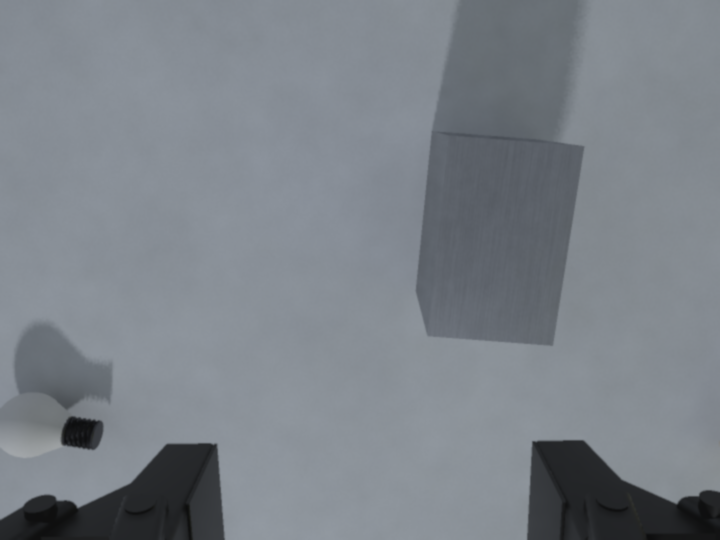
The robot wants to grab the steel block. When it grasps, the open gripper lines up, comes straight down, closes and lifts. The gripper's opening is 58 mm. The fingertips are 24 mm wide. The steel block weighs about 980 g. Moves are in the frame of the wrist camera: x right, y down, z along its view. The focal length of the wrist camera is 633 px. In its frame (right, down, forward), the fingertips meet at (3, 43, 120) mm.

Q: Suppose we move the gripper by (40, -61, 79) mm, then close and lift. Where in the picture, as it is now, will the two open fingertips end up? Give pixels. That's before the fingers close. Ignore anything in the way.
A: (403, 215) and (588, 213)

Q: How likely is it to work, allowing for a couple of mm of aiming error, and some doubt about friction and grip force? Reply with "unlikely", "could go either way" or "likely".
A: likely
